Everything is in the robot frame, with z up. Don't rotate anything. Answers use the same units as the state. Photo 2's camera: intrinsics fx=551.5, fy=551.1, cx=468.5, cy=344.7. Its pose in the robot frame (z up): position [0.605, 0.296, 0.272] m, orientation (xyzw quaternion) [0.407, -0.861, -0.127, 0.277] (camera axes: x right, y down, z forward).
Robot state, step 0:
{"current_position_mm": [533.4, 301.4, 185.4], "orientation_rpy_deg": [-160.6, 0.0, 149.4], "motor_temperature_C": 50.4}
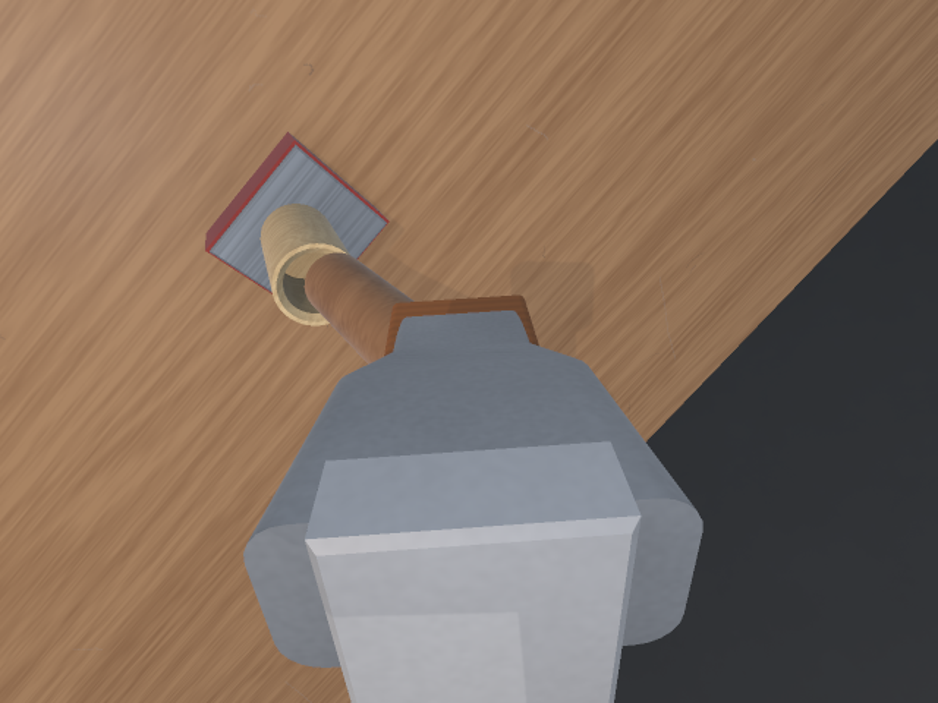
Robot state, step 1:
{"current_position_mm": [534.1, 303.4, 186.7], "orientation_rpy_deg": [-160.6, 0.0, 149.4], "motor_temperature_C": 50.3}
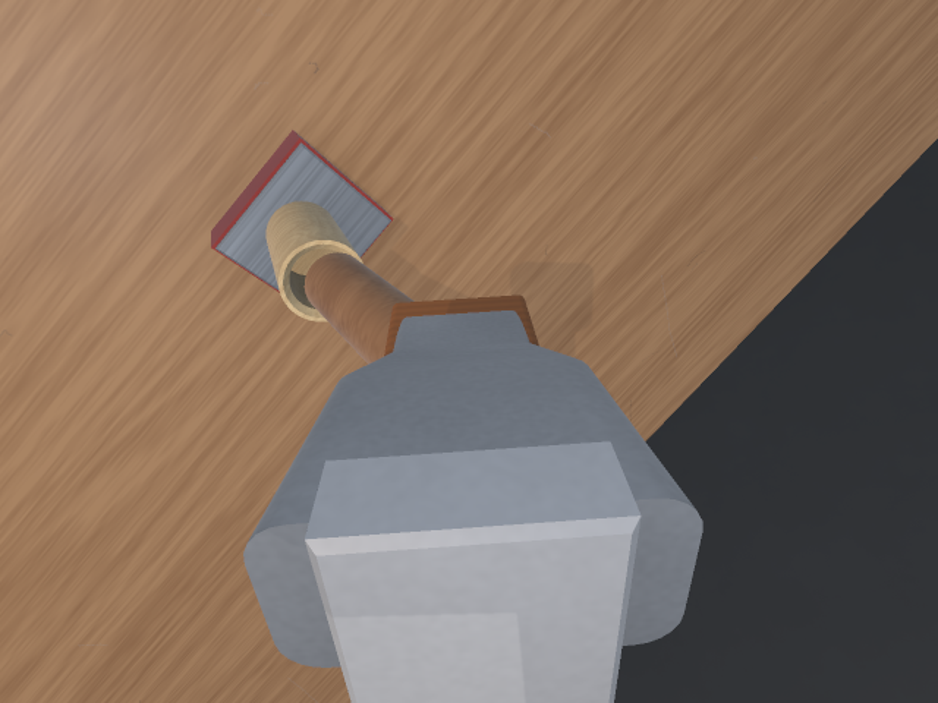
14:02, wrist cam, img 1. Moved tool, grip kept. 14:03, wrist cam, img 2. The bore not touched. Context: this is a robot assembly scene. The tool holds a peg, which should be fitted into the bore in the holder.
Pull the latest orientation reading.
[-160.6, 0.0, 149.4]
